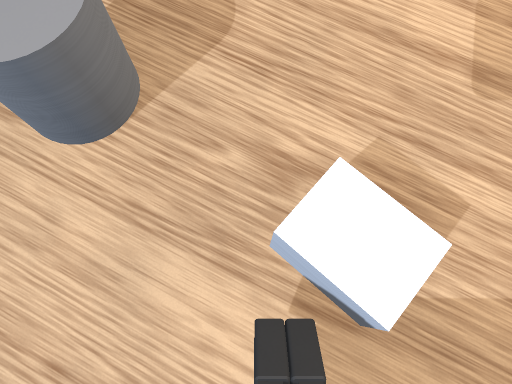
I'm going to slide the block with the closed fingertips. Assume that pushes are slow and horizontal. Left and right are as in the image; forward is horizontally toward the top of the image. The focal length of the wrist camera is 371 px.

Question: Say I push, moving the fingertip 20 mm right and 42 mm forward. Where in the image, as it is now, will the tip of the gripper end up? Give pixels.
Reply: (336, 207)

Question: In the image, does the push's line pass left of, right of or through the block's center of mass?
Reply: Left of it

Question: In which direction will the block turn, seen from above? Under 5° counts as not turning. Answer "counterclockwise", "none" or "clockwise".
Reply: clockwise
